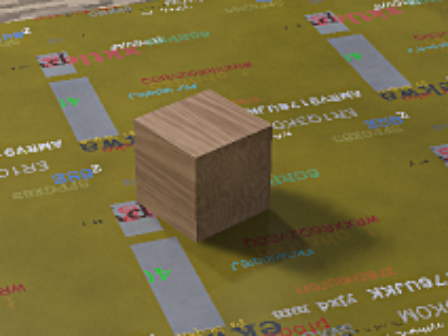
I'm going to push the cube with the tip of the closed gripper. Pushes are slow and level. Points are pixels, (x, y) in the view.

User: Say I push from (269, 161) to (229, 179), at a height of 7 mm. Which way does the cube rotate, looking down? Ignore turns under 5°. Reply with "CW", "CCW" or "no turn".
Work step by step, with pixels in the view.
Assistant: In the view, it goes mostly left.
The center of mass is at (202, 164). Projected to the push's height, it's at (202, 190).
The push's line passes through the center of mass.
Pushing left, through the center of mass, slides it with almost no turn.
Answer: no turn
